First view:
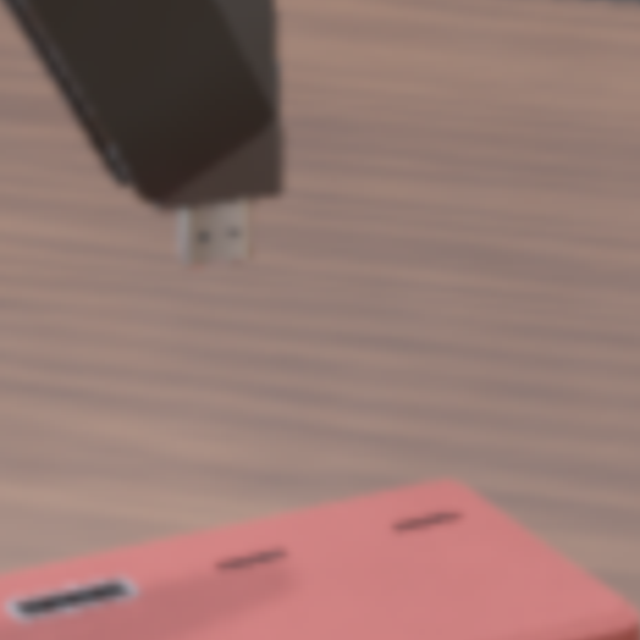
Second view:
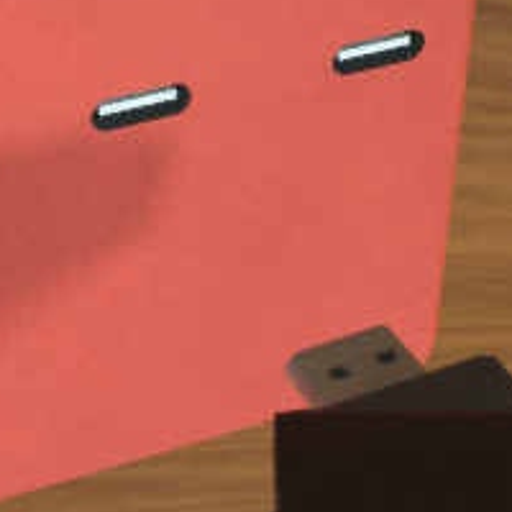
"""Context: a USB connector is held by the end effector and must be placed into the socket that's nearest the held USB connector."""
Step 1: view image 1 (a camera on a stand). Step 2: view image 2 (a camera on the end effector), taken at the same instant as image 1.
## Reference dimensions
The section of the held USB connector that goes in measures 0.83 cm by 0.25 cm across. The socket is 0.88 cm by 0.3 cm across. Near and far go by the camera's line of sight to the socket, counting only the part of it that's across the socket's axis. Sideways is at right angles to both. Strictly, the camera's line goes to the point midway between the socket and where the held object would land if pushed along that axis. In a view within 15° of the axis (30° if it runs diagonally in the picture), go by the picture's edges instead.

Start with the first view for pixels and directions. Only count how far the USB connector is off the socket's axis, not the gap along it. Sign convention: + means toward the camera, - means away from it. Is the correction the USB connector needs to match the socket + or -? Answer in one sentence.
The correction is +.
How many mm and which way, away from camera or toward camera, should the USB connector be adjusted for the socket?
1.1 mm toward the camera.
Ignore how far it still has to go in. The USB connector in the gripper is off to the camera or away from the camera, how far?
Away from the camera, 1.1 mm.
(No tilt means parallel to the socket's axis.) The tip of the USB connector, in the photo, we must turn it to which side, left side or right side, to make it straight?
right
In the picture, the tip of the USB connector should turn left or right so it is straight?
right
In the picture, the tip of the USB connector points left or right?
left
